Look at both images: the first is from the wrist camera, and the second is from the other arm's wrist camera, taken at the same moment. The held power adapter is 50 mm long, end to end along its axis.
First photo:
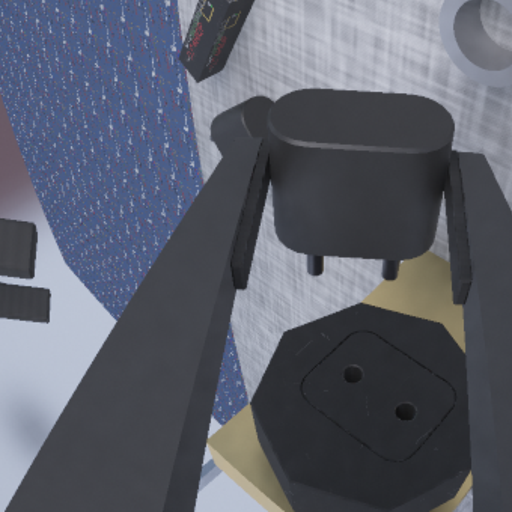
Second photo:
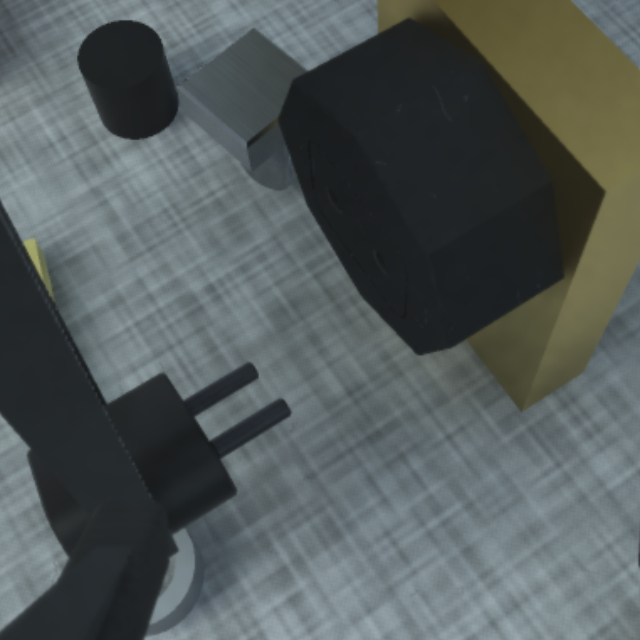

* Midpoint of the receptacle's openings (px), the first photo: (378, 392)
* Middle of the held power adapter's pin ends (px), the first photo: (352, 273)
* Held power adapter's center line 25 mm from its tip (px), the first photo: (356, 205)
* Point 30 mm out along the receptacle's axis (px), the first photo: (388, 337)
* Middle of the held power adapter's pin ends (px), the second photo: (270, 386)
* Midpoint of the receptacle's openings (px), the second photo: (357, 231)
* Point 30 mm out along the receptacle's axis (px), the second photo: (238, 300)
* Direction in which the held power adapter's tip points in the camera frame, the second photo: [0.84, -0.50, 0.20]
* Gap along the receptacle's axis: 33.5 mm
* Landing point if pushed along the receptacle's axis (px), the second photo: (402, 307)
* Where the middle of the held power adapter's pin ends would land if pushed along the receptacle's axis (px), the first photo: (347, 342)
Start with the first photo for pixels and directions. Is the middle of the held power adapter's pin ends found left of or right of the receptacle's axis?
Left
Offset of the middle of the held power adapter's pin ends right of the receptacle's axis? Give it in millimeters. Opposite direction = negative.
-10.5
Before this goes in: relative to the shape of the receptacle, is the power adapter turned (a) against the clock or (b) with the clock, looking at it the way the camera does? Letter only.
a
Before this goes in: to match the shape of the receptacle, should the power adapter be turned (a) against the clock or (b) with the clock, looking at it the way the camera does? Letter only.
b
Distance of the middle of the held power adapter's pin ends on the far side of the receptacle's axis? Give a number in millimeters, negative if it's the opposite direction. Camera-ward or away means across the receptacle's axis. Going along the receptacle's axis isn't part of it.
16.1
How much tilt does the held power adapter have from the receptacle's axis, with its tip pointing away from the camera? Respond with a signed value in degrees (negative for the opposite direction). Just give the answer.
0
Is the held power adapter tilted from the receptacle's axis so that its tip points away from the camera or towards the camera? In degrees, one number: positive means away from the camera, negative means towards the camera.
0
